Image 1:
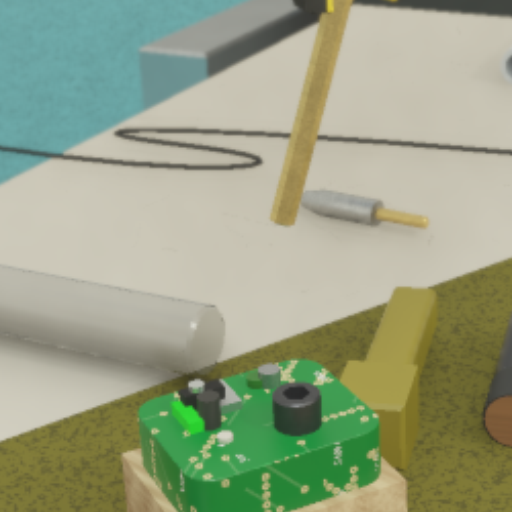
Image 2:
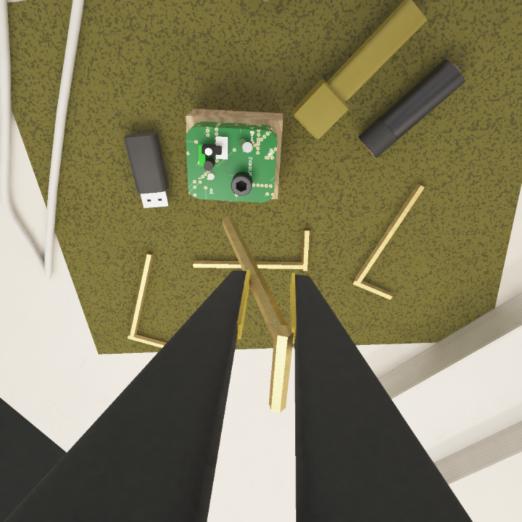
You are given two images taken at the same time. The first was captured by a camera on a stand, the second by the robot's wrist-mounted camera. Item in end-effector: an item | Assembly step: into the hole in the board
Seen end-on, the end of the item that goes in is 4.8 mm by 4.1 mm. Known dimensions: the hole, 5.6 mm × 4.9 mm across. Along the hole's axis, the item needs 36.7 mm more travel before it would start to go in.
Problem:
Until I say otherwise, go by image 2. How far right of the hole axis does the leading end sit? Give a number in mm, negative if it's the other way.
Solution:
-1
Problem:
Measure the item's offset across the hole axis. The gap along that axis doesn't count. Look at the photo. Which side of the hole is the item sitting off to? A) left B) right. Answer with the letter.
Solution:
A
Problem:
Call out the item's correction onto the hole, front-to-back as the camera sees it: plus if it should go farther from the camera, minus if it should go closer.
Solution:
-2 mm
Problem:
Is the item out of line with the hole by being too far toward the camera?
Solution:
No
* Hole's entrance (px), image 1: [296, 392]
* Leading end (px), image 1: [281, 222]
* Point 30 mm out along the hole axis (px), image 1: [288, 250]
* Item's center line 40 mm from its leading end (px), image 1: [335, 12]
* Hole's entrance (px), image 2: [241, 186]
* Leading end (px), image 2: [227, 221]
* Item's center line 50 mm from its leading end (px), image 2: [263, 297]
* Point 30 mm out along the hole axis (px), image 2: [234, 211]
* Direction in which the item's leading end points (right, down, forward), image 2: [-0.26, -0.49, 0.83]
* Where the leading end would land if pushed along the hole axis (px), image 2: [237, 189]
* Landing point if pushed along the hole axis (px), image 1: [291, 398]
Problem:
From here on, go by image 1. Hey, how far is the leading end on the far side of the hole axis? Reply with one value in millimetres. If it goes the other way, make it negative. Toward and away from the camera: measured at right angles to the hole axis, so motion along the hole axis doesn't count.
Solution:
-2
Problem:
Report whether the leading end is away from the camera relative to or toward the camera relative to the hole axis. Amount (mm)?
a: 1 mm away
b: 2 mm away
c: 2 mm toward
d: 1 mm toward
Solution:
c
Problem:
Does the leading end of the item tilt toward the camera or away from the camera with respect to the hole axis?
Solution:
Toward
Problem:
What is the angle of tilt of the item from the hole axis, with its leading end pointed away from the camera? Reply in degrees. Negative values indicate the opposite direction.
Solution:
-7
